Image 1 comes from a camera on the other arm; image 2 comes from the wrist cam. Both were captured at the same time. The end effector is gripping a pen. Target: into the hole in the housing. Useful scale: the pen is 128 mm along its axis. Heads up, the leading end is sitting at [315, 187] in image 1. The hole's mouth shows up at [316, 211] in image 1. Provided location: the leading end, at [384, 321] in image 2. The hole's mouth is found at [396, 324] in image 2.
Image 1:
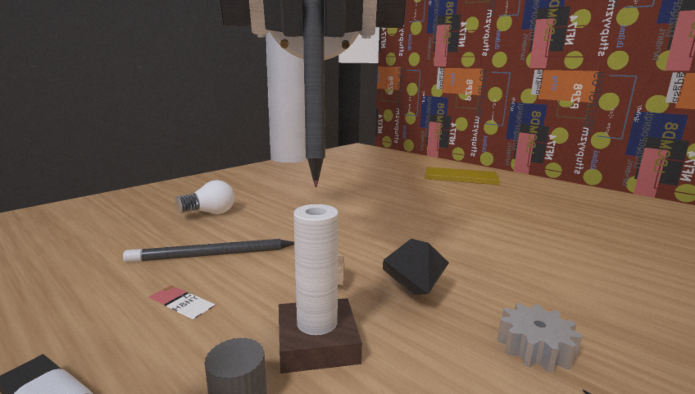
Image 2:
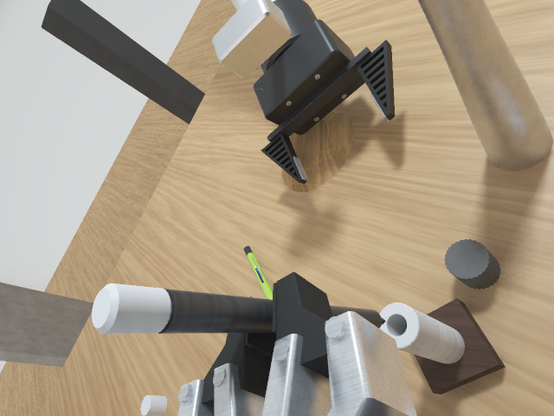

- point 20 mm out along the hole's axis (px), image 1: [315, 170]
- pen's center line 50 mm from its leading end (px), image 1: [314, 77]
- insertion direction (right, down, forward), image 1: [-0.01, 0.95, 0.32]
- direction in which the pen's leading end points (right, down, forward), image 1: [0.00, 0.99, 0.14]
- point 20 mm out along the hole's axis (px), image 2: [375, 316]
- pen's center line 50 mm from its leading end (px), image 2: [326, 318]
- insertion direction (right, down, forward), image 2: [0.67, 0.39, 0.63]
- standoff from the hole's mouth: 11.7 mm
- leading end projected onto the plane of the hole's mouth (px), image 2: [396, 325]
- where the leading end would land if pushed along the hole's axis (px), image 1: [316, 210]
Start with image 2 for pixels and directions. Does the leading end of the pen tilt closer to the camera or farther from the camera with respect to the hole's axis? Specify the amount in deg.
farther, 7°
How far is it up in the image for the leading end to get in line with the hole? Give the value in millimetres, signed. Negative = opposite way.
0.4
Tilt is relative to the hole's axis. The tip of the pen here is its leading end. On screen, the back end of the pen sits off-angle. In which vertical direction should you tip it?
Up
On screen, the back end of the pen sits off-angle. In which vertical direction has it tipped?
Down
